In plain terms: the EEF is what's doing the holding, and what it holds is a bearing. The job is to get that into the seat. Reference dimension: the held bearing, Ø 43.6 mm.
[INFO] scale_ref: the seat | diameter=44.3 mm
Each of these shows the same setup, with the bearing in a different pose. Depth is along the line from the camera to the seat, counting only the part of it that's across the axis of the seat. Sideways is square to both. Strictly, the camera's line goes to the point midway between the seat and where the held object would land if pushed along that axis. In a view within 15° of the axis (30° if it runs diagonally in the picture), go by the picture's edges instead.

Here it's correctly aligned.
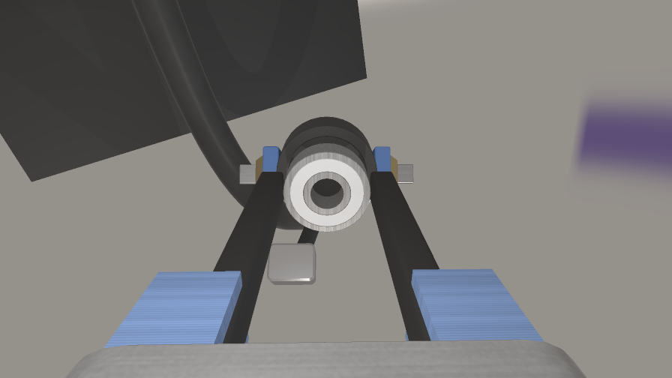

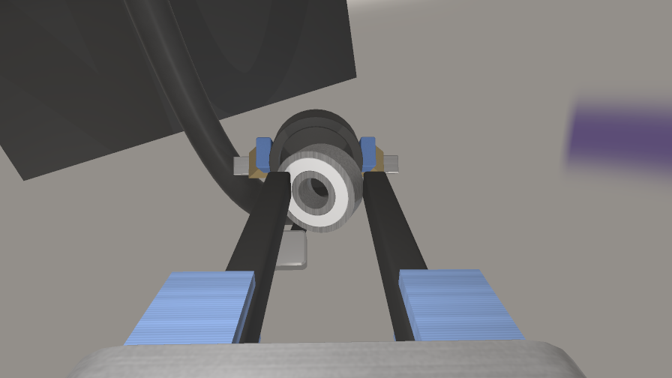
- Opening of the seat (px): [316, 163]
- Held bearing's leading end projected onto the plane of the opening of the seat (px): [324, 165]
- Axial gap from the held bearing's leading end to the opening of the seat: 28.4 mm

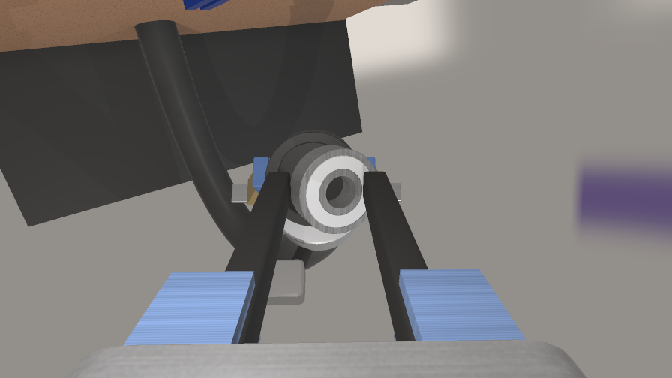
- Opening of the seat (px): [313, 180]
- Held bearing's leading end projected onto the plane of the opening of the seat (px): [329, 179]

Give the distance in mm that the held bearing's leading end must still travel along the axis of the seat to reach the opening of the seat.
Can't tell exactly from nearly end-on: about 2 to 24 mm. A look from the side would settle it.

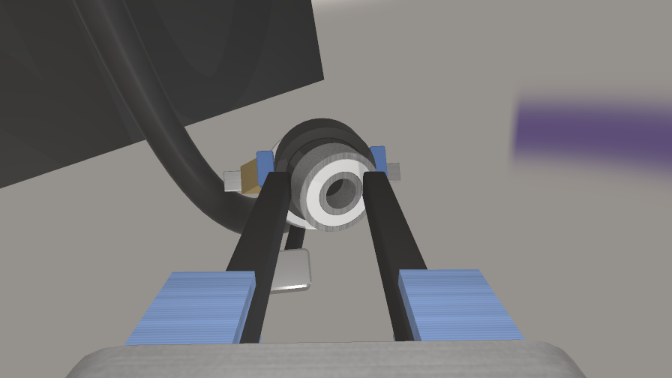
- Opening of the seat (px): [326, 177]
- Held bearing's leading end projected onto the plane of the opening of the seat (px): [327, 177]
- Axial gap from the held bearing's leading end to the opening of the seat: 7.5 mm

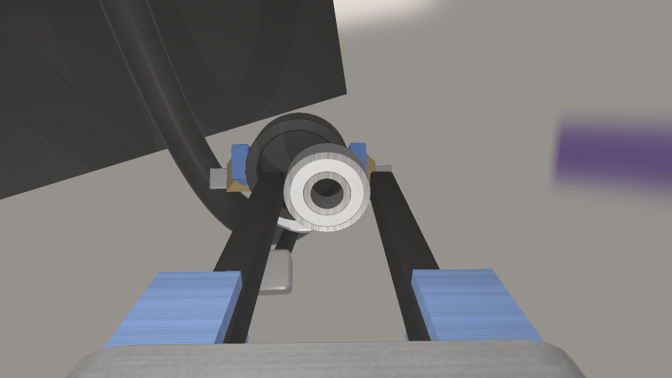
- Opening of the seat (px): [299, 172]
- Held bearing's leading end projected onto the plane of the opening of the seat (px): [326, 181]
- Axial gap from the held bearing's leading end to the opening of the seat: 2.1 mm

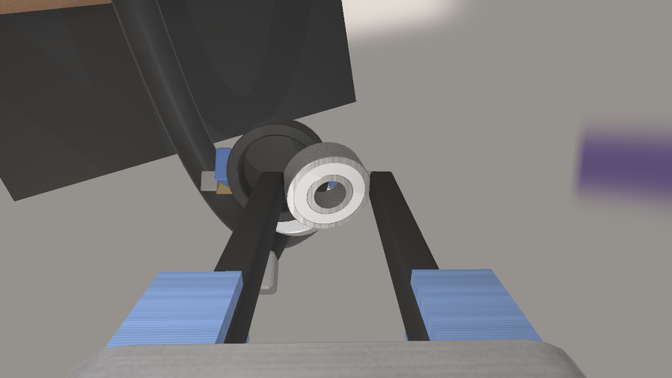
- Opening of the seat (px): [277, 175]
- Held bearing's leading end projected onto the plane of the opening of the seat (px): [323, 174]
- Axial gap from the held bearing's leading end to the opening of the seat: 8.8 mm

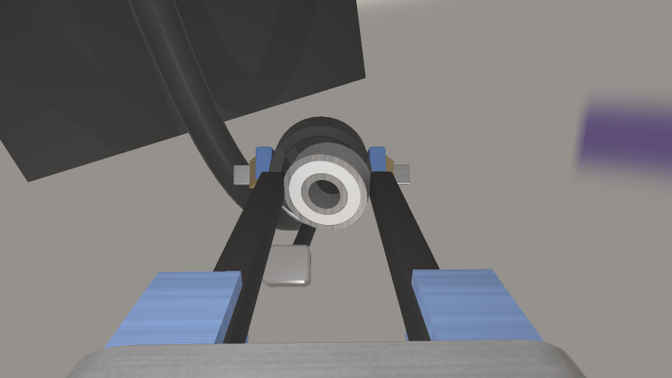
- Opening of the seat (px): [320, 176]
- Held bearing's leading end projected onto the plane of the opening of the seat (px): [330, 175]
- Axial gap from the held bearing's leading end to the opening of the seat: 7.6 mm

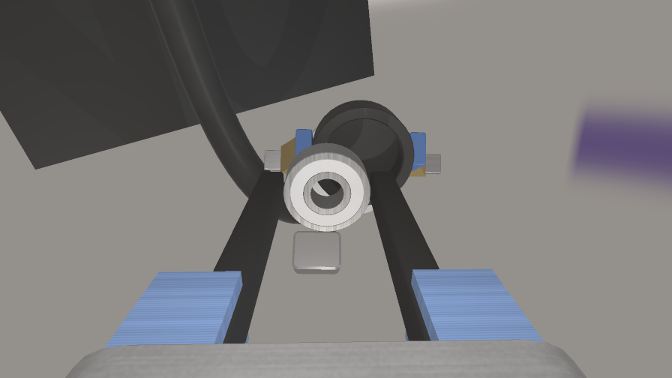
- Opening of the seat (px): [362, 159]
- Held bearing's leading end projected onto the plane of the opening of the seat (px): [326, 176]
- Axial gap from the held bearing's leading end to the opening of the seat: 8.9 mm
